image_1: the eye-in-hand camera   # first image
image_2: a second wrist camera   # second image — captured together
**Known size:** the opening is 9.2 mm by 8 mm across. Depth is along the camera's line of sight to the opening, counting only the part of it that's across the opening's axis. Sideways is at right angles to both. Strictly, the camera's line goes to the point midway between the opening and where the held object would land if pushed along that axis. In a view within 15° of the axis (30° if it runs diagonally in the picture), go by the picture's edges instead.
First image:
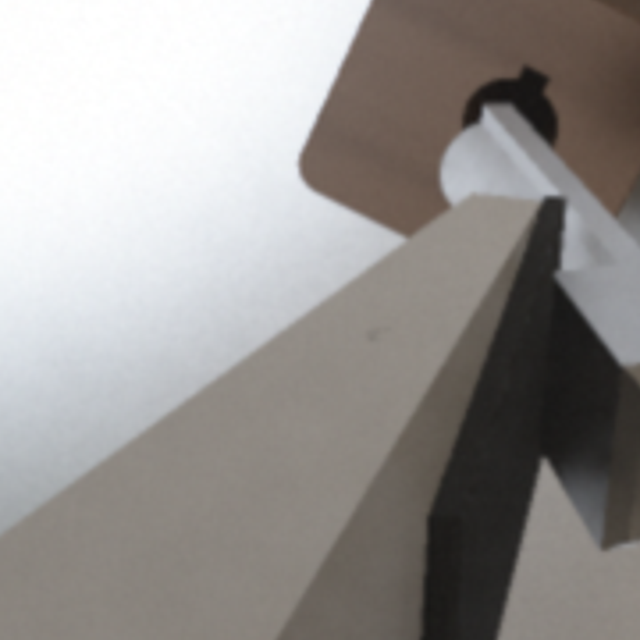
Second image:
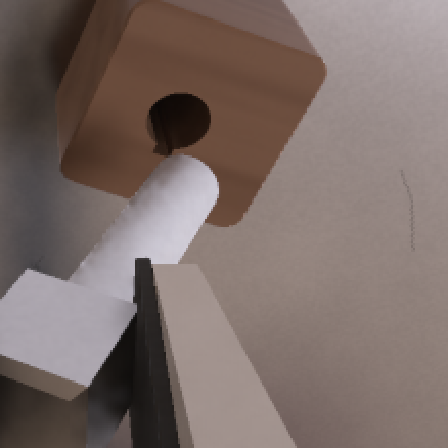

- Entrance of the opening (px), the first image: (510, 124)
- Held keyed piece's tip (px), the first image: (491, 169)
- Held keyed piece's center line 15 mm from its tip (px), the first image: (560, 256)
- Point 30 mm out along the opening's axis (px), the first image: (417, 272)
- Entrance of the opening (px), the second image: (178, 121)
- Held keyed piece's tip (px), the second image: (185, 184)
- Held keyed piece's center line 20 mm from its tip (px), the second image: (113, 287)
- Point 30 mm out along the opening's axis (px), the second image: (225, 279)
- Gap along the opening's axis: 12.8 mm
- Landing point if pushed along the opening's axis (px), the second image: (169, 127)
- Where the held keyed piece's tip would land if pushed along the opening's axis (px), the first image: (523, 117)
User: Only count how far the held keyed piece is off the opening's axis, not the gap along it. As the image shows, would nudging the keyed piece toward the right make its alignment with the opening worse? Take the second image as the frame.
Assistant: No
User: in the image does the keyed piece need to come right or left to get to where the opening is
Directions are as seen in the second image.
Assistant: right
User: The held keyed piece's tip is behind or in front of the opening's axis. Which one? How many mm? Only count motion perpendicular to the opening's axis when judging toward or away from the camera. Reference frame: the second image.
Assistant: 0.4 mm behind
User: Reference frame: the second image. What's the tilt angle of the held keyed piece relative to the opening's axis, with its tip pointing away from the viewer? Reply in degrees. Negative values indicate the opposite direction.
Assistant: +10
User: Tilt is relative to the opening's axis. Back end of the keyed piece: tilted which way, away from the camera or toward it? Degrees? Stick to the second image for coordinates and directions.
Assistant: Toward the camera, 10°
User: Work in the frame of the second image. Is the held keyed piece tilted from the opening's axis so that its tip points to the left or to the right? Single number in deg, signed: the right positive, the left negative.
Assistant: +27
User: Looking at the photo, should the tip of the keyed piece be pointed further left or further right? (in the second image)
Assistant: It should be pointed further left.
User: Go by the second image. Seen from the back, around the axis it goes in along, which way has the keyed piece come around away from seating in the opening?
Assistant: Counterclockwise
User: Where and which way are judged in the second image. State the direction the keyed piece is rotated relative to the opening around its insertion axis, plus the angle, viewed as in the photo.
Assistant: counterclockwise, 21°
